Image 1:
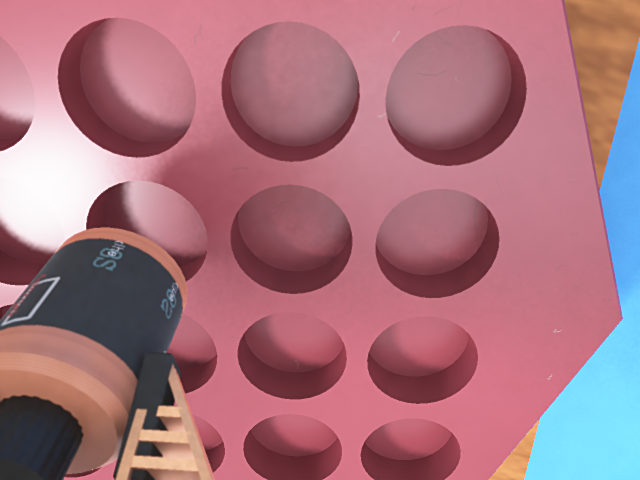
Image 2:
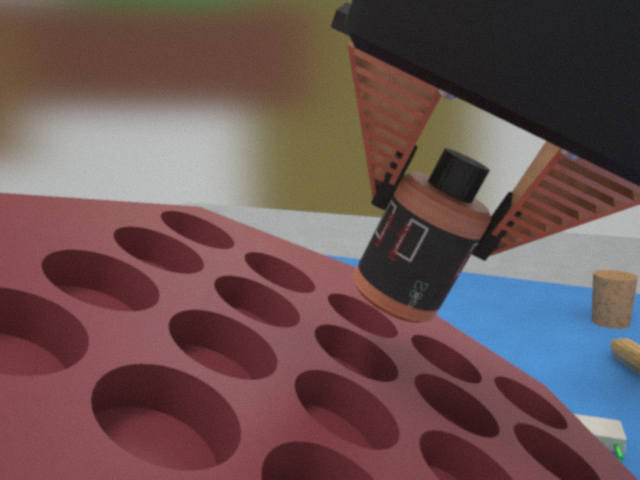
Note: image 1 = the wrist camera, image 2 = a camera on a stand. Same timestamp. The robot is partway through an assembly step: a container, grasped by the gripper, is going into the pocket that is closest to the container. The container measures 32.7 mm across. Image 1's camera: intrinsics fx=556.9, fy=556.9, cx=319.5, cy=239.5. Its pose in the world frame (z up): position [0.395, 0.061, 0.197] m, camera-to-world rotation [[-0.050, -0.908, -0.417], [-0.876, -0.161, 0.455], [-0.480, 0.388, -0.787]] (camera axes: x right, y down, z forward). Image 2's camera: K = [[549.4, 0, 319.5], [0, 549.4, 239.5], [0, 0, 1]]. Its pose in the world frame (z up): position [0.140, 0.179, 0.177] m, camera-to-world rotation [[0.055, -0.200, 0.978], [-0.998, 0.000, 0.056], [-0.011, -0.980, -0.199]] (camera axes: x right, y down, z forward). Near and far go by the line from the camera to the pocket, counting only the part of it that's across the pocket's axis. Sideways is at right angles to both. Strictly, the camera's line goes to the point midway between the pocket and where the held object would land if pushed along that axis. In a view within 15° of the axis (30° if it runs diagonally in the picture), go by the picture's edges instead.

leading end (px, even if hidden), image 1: [123, 279]
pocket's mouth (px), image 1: [147, 237]
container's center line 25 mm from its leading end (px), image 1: [81, 351]
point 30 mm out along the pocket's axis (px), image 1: [108, 294]
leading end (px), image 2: [391, 298]
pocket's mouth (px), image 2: [356, 351]
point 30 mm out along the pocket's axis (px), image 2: [394, 283]
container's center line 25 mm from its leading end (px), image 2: [423, 239]
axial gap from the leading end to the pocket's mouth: 24.2 mm
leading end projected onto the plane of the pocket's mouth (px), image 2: [361, 353]
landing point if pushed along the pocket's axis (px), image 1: [153, 236]
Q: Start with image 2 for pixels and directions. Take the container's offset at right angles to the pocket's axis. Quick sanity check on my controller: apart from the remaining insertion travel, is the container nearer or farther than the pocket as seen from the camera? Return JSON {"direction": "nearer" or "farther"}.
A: {"direction": "farther"}
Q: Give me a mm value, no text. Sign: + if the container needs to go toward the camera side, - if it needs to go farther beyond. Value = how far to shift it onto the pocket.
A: 0.9
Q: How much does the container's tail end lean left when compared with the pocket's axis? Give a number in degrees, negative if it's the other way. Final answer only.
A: +1
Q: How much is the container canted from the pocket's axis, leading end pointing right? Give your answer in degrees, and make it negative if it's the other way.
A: +1
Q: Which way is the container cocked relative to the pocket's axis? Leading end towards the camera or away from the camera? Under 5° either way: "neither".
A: away
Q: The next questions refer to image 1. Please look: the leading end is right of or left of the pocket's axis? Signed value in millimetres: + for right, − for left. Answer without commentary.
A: +1.1
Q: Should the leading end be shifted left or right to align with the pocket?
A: left
